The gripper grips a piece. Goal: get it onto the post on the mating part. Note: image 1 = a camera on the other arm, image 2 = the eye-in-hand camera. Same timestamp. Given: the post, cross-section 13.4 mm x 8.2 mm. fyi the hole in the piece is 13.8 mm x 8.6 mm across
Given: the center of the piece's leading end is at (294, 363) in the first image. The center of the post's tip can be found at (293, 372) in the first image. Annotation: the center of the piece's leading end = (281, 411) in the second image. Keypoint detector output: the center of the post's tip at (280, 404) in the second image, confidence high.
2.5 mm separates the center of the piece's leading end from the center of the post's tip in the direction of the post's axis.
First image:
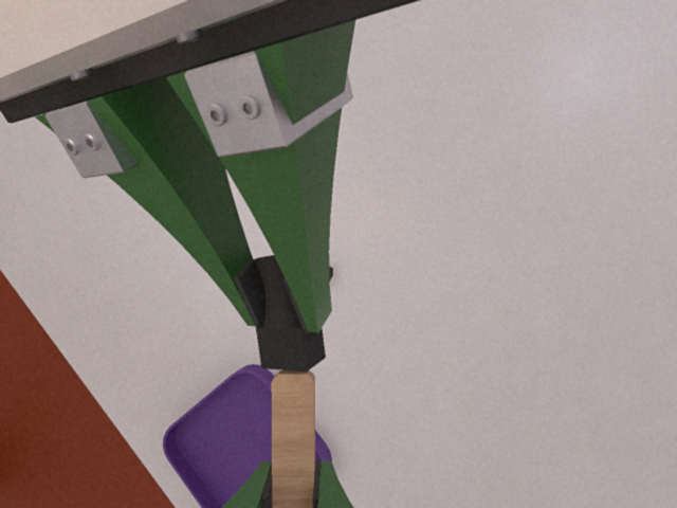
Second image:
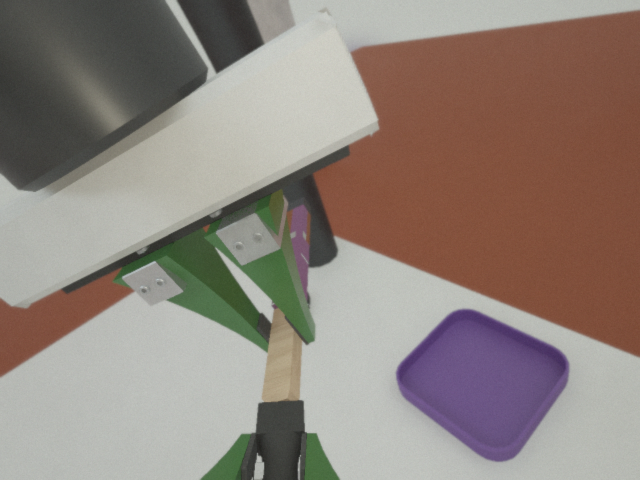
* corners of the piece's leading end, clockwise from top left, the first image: (260, 368), (283, 354), (327, 357), (306, 372)
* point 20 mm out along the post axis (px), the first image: (293, 311)
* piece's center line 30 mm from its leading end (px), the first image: (281, 274)
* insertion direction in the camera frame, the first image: [0.00, 1.00, 0.01]
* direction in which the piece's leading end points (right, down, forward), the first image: [0.12, 0.99, 0.09]
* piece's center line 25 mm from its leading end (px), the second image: (280, 473)
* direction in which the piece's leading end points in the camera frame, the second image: [-0.07, -0.46, 0.89]
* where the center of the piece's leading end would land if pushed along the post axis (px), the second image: (282, 405)
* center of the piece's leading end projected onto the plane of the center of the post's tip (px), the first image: (294, 370)

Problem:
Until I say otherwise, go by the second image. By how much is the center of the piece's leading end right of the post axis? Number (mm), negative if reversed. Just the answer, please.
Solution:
0.9

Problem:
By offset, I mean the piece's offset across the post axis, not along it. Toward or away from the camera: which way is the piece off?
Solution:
Away from the camera

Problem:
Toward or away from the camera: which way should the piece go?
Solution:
Toward the camera

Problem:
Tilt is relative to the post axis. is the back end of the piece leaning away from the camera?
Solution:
no

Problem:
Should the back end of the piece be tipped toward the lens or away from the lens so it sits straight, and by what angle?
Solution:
Away from the lens, 8°

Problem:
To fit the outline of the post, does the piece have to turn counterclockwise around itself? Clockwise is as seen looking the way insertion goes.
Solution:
yes
